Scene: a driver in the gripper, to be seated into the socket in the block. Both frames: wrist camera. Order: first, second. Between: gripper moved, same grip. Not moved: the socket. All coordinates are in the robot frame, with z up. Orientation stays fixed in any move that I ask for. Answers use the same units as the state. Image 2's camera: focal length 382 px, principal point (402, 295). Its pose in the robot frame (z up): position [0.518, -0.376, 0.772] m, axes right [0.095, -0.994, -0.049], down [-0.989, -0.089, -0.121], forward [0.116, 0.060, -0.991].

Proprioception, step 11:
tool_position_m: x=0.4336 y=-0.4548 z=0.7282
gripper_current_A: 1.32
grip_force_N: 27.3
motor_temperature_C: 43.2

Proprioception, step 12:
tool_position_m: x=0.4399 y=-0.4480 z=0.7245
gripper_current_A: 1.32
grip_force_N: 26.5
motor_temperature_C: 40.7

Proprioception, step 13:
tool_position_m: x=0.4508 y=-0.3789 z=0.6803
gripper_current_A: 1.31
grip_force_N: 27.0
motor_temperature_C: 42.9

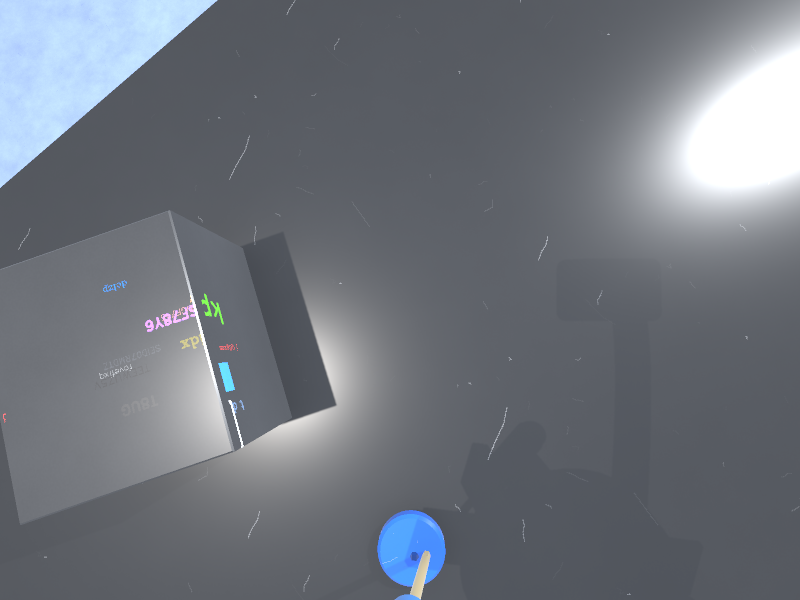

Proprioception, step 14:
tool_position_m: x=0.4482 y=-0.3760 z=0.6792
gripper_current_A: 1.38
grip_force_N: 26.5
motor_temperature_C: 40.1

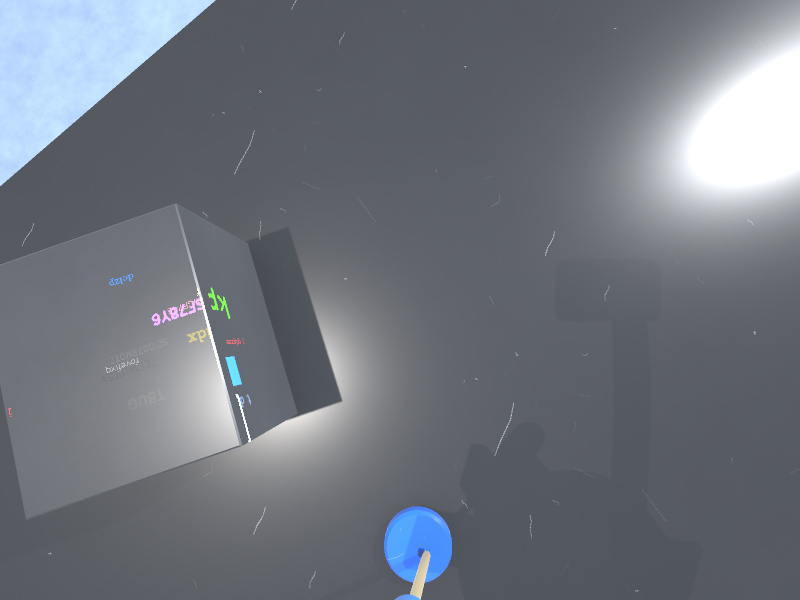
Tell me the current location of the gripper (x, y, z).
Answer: x=0.4482 y=-0.3760 z=0.6792

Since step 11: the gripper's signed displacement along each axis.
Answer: x=0.0146 y=0.0788 z=-0.0490

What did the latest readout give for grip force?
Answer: 26.5 N

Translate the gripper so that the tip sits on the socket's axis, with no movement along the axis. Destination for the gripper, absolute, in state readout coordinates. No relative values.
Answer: x=0.4486 y=-0.3735 z=0.6792
